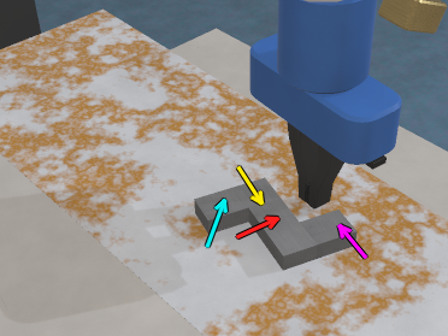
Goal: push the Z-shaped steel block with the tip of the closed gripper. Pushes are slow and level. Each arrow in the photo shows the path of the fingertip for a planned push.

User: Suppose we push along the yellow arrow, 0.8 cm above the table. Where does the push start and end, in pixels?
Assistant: From [238, 167] to [261, 203]

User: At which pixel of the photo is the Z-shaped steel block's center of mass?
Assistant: [273, 222]

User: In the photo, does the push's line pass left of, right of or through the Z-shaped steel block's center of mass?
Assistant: Through it

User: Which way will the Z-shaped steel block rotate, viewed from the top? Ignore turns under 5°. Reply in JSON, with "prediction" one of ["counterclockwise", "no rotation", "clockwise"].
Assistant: {"prediction": "no rotation"}
